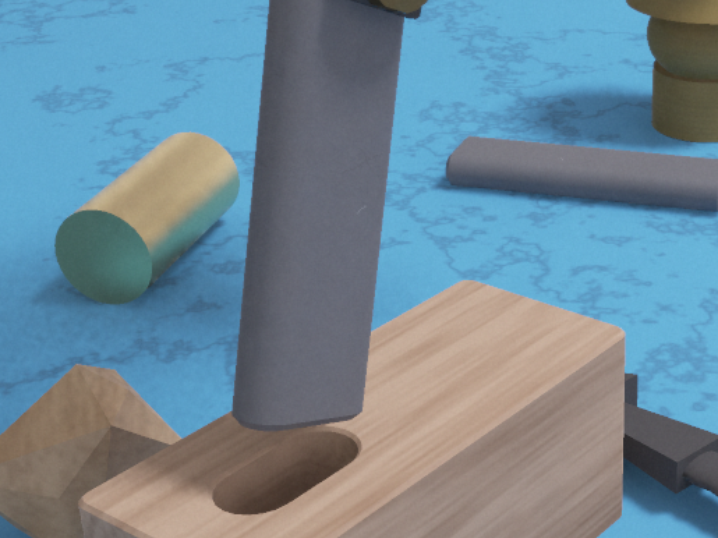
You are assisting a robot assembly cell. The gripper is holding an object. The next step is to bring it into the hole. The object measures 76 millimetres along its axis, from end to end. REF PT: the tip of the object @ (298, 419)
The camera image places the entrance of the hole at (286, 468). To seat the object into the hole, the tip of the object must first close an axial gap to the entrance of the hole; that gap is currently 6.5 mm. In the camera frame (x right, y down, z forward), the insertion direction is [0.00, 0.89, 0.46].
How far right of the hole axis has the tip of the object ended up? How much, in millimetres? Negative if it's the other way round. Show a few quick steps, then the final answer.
Bottom at (298, 419), hole at (286, 468)
Gap along the axis ≈ 6.5 mm
Pushed straight in, it lands at (301, 457)
Its miss has a component of 16.2 px right
Scale that way ≈ 7.0 px/mm
Offset = 16.2 / 7.0 = 2.3 mm
Final answer: 2.3

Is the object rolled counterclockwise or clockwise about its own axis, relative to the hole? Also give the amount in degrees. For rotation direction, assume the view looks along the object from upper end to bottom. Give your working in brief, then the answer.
Across its bottom, its midline runs from (246, 427) to (346, 412)
Matched to the hole, that would run from (249, 428) to (343, 411)
So it's rolled about 4° clockwise
Final answer: clockwise, 4°

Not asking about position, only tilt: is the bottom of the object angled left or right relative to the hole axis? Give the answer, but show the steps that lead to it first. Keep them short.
Bottom at (298, 419)
50 mm back along its center line: (332, 70)
If it were straight, that would be at (265, 86)
The difference has a component of 71.6 px right
At about 7.59 px/mm, that's 71.6 / 7.59 = 9.4 mm
Its upper end leans asin(9.4 / 50) = 11° that way, so its bottom points left
Final answer: left

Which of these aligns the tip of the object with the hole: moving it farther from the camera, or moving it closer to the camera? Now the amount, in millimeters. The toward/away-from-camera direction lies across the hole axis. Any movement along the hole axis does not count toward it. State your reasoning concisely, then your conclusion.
Bottom at (298, 419), hole at (286, 468)
Gap along the axis ≈ 6.5 mm
Pushed straight in, it lands at (301, 457)
Its miss has a component of 8.8 px farther from the camera
Scale that way ≈ 3.68 px/mm
Offset = 8.8 / 3.68 = 2.4 mm
Final answer: closer, 2.4 mm

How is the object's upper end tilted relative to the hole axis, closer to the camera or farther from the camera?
farther
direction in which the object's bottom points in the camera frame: [-0.13, 0.98, 0.17]
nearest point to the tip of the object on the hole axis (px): (282, 430)
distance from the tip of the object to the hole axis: 3.3 mm
